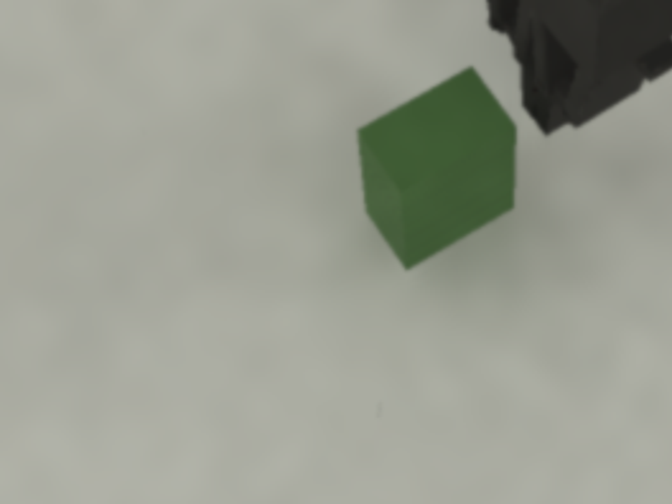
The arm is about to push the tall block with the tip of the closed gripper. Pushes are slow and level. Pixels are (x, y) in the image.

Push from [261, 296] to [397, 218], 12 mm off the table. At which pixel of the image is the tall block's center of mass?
[438, 170]

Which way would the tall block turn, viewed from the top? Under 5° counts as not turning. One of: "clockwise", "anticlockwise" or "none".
none
